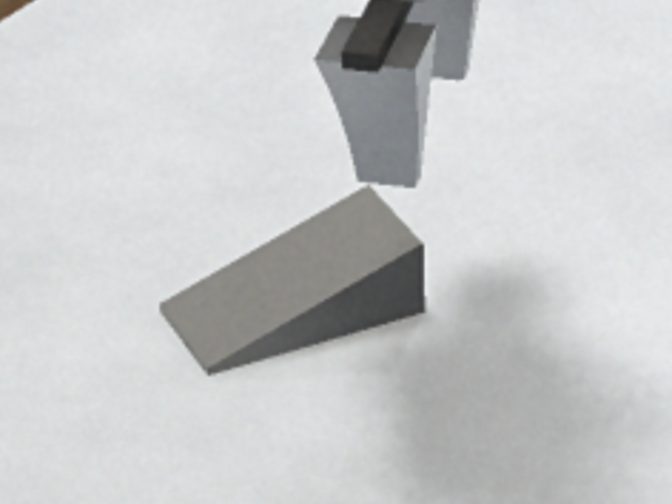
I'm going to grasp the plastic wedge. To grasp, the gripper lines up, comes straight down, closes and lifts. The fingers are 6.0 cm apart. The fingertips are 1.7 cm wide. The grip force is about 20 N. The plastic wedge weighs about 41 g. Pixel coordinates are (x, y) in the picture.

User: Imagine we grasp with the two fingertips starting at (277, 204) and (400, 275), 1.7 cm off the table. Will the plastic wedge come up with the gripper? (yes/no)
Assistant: no
